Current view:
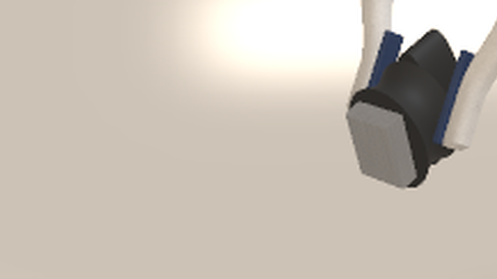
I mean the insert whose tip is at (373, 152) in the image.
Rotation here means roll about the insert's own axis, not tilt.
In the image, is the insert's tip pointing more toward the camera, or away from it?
Toward
